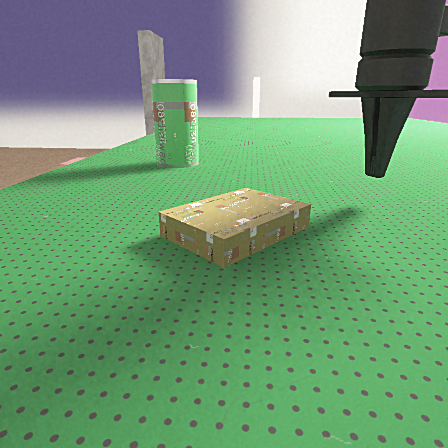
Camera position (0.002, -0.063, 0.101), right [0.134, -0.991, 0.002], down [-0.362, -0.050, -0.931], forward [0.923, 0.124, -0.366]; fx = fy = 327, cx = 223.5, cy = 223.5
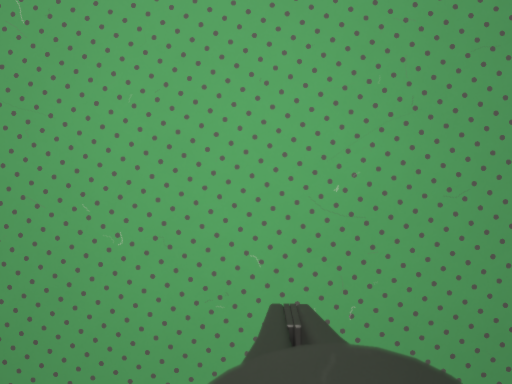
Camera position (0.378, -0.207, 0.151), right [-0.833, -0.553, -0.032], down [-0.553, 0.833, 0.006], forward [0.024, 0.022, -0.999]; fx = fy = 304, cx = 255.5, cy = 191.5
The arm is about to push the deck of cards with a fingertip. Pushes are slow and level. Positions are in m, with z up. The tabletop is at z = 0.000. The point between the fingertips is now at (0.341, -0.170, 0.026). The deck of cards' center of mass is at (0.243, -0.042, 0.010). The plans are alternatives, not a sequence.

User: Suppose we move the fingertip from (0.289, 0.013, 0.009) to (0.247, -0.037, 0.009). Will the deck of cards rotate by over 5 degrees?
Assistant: No.

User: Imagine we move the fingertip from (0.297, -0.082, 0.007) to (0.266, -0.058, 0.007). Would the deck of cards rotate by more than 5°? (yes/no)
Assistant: no

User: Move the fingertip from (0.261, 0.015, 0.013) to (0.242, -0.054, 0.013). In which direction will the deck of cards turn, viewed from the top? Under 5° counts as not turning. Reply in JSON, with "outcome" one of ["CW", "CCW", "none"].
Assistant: {"outcome": "none"}
